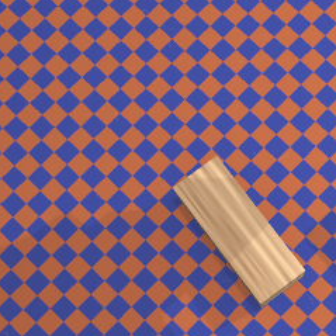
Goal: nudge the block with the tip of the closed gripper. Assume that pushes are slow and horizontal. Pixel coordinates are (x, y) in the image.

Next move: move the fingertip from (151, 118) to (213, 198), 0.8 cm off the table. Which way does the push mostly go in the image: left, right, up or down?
down

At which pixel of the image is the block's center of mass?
(239, 233)

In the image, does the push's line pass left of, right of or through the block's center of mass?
Through it

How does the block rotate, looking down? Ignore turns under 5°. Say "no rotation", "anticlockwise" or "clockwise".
no rotation
